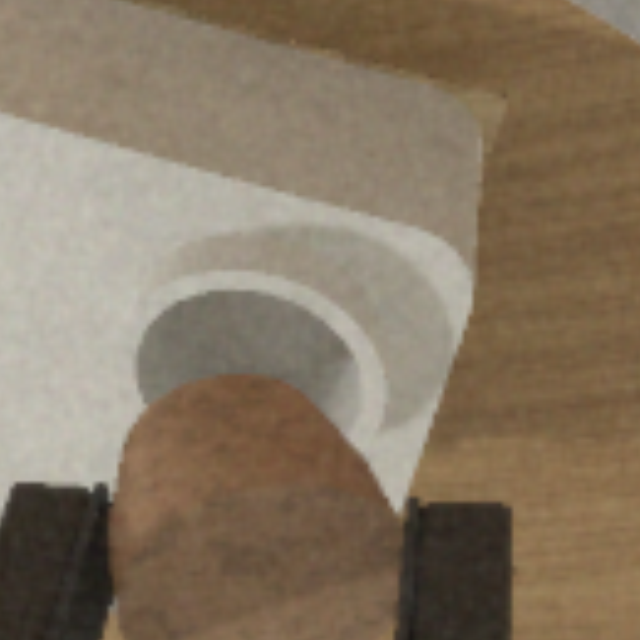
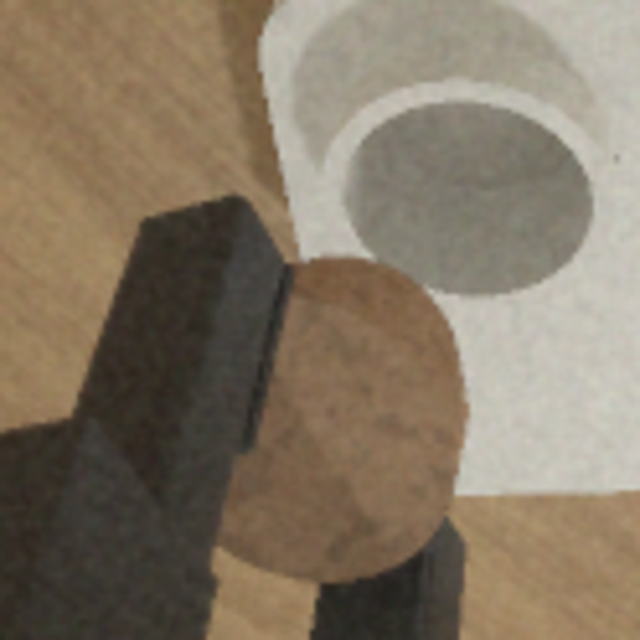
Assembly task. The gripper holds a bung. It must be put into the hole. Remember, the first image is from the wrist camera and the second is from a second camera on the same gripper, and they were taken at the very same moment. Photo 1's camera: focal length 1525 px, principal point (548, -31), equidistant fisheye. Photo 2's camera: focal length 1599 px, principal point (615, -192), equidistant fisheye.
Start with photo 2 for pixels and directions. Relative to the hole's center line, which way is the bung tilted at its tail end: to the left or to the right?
Left
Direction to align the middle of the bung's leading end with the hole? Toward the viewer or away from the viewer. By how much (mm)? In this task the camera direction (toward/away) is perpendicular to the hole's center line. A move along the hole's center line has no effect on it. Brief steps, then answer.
Photo 2: leading end at (351, 356), hole at (467, 203)
Photo 1: leading end at (225, 455), hole at (248, 383)
Let g be the gap along the axis, d the offset away from photo 2's camera, and s the offset to the right in photo 2
s ≈ -10.7 mm
In photo 2 it looks 19.8 mm out along the axis: 0.63 g + 0.78 d + 0.03 s = 19.8
In photo 1 it looks 9.1 mm out along the axis: 0.64 g - 0.2 d + 0.74 s = 9.1
Solving: g = 27.7 mm, d = 3.4 mm
Answer: Toward, 3.4 mm
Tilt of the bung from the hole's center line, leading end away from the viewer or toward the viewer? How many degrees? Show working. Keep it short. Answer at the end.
Leading end at (351, 356)
20 mm back along its center line: (306, 431)
If it were straight, that would be at (326, 484)
The difference has a component of 39.3 px toward the viewer
At about 6.12 px/mm, that's 39.3 / 6.12 = 6.4 mm
Its tail end leans asin(6.4 / 20) = 19° that way, so its leading end points away from the viewer
Answer: Away, 19 degrees
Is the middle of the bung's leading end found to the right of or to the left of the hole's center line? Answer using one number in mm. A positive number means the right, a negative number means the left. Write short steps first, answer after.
Leading end at (351, 356), hole at (467, 203)
Gap along the axis ≈ 27.7 mm
Pushed straight in, it lands at (381, 209)
Its miss has a component of 83.5 px to the left
Scale that way ≈ 7.79 px/mm
Offset = 83.5 / 7.79 = 10.7 mm
Answer: -10.7
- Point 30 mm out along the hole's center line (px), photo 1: (212, 533)
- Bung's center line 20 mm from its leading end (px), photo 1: (261, 573)
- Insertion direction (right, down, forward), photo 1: [-0.01, -0.39, 0.92]
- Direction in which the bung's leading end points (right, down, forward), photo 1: [-0.36, -0.41, 0.84]
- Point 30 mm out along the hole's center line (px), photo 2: (445, 366)
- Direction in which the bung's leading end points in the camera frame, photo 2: [0.09, -0.07, 0.99]
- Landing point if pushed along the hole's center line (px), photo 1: (259, 320)
